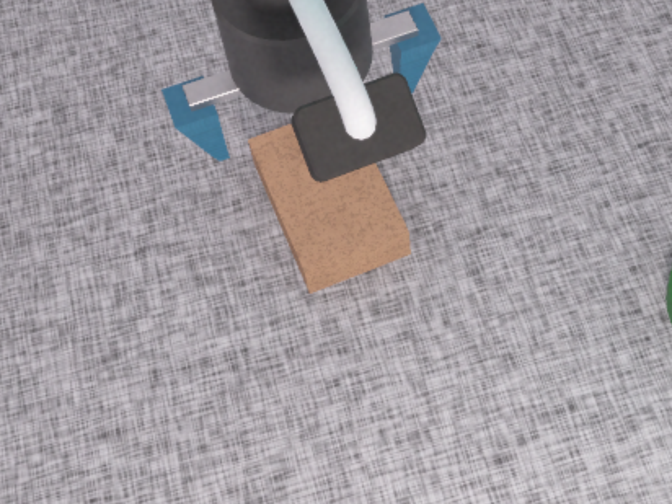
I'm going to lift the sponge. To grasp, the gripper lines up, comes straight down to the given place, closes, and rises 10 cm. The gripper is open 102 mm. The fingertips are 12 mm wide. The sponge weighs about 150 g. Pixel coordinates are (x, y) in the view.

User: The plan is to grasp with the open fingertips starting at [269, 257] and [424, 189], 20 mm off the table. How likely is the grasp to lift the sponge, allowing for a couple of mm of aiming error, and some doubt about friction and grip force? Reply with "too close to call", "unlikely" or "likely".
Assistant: likely
